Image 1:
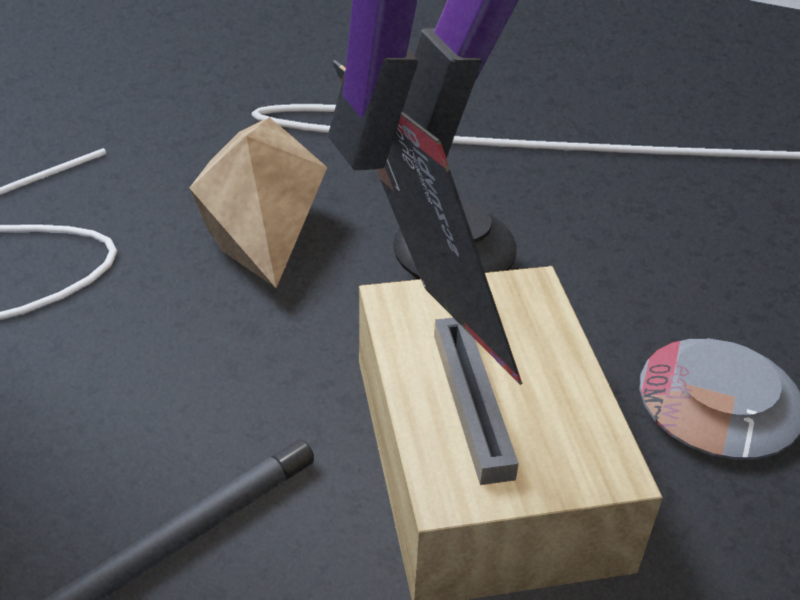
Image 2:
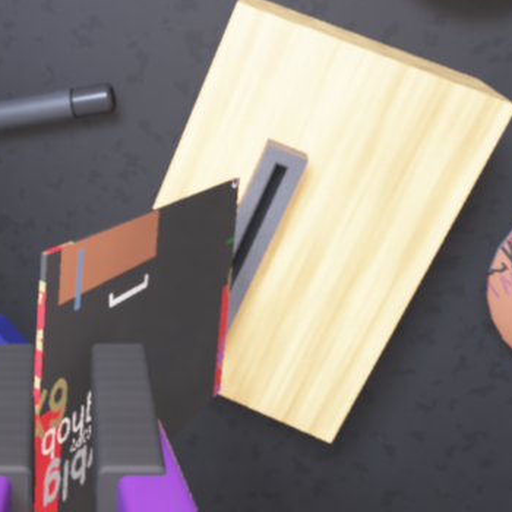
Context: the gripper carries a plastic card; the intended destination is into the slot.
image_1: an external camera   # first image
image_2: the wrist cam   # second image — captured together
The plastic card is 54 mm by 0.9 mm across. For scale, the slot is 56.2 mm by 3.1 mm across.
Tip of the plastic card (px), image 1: (470, 333)
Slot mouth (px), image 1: (473, 386)
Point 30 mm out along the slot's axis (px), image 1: (481, 315)
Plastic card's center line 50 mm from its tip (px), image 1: (423, 209)
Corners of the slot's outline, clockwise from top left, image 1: (449, 325), (457, 324), (502, 454), (491, 456)
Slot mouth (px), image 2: (239, 259)
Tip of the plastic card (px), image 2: (228, 285)
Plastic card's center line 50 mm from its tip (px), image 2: (138, 350)
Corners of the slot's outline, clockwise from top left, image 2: (276, 164), (287, 168), (205, 346), (195, 341)
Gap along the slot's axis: 22 mm
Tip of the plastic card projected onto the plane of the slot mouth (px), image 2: (232, 252)
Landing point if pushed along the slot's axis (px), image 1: (465, 384)

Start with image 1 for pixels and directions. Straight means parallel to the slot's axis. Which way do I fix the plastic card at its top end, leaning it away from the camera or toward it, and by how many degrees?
Away from the camera, 5.5°

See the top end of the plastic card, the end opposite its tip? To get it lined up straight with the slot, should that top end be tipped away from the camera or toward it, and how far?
Away from the camera, 5.5 degrees.

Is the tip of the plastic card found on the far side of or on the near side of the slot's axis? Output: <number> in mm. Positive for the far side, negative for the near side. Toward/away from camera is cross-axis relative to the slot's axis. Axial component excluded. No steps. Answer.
0

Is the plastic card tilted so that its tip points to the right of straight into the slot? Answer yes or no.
yes

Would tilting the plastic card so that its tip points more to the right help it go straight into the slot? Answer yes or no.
no

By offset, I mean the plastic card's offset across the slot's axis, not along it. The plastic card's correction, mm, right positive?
3 mm

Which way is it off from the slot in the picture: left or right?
Left

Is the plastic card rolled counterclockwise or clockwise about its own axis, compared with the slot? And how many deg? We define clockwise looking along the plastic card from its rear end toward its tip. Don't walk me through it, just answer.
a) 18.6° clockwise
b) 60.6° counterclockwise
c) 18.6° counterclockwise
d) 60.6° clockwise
c
